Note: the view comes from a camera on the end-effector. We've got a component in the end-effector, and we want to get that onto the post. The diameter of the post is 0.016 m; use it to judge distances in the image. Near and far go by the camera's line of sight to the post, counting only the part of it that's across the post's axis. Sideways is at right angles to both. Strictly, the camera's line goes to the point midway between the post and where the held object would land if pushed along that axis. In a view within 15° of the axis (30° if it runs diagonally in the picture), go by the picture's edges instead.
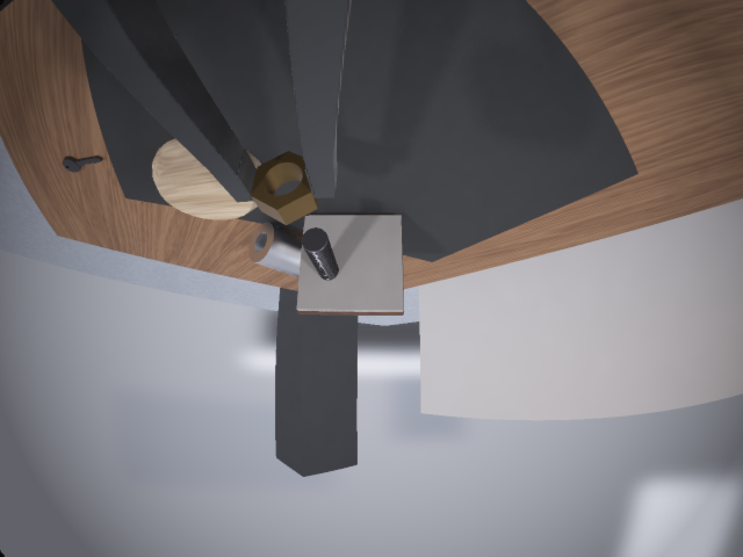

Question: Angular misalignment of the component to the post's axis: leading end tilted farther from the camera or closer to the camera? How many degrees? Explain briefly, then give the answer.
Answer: If it were straight, the component would be seen about 36° from end-on
It's seen about 36° from end-on
Its tail end leans 36 - 36 = 0°
Answer: 0°
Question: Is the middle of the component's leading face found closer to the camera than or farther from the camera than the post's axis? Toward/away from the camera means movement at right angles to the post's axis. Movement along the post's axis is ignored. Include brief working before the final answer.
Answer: Leading end at (291, 195), post at (314, 239)
Gap along the axis ≈ 42.0 mm
Pushed straight on, it lands at (309, 235)
Its miss has a component of 6.1 px farther from the camera
Scale that way ≈ 1.56 px/mm
Offset = 6.1 / 1.56 = 3.9 mm
Answer: farther
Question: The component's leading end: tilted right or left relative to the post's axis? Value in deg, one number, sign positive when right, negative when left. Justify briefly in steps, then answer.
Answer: Leading end at (291, 195)
10 mm back along its center line: (285, 183)
If it were straight, that would be at (285, 183)
The difference has a component of 0.3 px left
At about 2.42 px/mm, that's 0.3 / 2.42 = 0.1 mm
Its tail end leans asin(0.1 / 10) = 1° that way, so its leading end points right
Answer: 1
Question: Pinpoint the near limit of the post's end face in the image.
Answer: (319, 249)
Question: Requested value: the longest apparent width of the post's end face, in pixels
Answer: 26
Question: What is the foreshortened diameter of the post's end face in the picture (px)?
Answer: 23
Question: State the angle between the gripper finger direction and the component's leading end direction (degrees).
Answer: 1
